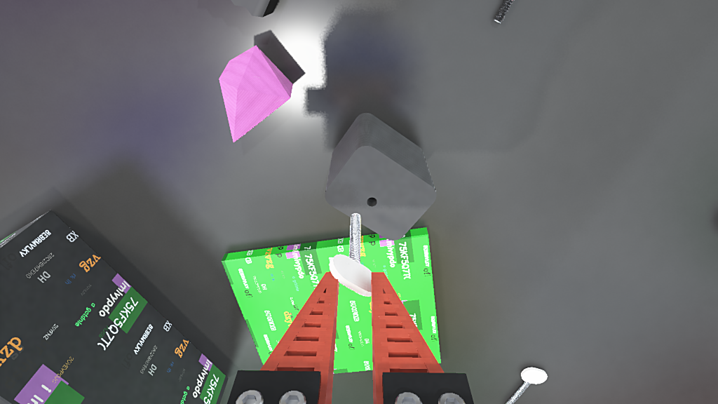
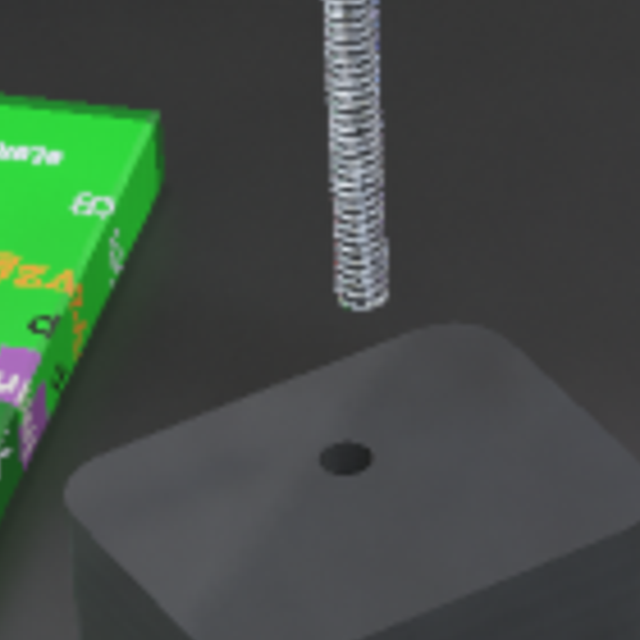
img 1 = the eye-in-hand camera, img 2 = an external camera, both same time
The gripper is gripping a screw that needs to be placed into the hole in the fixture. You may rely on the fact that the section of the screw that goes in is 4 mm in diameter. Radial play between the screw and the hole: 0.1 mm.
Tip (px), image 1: [355, 217]
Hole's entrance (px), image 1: [371, 201]
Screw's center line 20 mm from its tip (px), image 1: [355, 245]
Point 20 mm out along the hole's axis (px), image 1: [372, 227]
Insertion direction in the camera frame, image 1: [0.02, -0.49, 0.87]
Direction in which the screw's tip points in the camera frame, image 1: [0.01, -0.48, 0.88]
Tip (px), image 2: [362, 297]
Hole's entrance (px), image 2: [345, 458]
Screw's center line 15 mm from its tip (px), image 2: [355, 137]
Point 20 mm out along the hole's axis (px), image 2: [332, 247]
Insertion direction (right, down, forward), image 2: [0.07, 0.76, 0.64]
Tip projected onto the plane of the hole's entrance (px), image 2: [368, 409]
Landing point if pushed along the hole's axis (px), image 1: [356, 203]
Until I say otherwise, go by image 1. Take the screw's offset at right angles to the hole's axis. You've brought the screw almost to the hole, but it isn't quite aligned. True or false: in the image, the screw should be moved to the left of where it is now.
False
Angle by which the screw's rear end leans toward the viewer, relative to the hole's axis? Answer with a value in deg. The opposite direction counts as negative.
1
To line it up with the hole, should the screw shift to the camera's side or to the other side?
the camera's side
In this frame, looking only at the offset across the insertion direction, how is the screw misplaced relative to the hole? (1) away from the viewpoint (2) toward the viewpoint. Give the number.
1
